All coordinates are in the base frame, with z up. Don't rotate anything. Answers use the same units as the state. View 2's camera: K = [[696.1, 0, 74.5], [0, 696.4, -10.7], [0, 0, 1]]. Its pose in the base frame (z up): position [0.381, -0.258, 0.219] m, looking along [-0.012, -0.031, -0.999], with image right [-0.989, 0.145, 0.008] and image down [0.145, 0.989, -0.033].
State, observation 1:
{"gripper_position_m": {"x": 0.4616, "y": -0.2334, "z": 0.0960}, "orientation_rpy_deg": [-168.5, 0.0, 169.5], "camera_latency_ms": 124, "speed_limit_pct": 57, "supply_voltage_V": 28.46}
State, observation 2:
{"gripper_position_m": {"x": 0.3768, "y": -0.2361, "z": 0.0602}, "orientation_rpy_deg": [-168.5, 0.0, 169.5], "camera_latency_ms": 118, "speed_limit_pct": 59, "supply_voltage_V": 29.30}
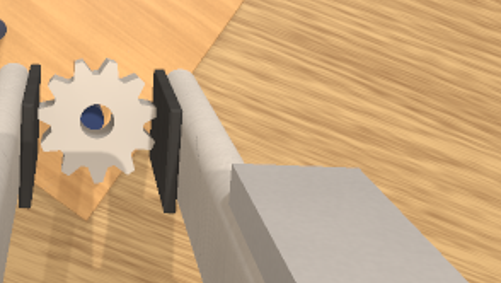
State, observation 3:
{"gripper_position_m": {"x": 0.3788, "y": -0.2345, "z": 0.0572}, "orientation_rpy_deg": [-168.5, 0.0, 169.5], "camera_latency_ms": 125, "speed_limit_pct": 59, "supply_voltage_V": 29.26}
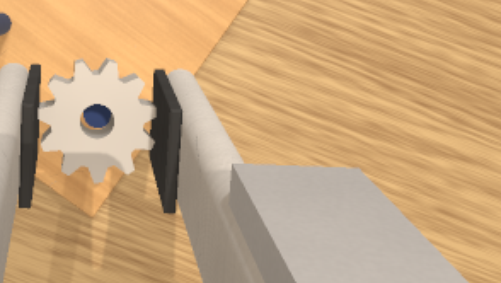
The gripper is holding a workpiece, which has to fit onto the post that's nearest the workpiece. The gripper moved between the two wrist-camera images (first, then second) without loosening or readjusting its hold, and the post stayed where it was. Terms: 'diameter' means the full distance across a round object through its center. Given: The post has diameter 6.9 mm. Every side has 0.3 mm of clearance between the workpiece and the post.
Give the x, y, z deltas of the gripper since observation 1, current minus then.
{"x": -0.0828, "y": -0.0011, "z": -0.0388}
